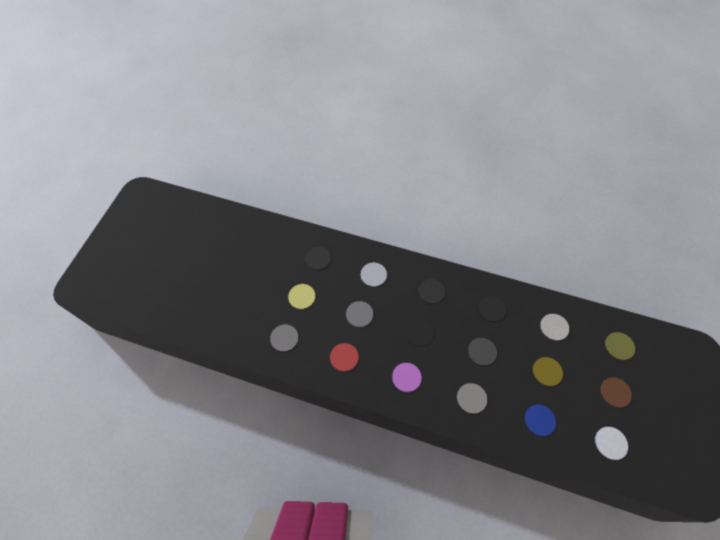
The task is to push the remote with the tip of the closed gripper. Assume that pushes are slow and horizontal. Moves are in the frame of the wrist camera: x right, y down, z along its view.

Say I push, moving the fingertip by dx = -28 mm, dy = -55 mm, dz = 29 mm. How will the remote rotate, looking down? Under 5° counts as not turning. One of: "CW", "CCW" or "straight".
CW

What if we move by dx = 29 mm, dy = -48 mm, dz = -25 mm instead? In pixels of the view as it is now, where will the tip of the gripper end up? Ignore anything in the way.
[461, 337]
